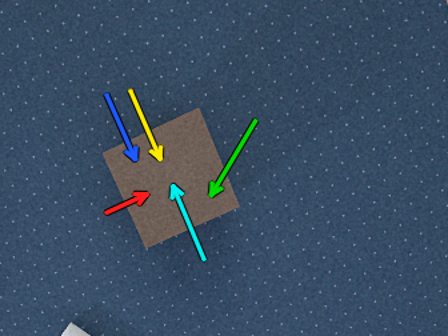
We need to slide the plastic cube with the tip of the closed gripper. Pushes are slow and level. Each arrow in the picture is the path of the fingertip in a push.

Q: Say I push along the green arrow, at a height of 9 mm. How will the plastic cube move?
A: It slides, and turns clockwise by about 45° (seen from above).
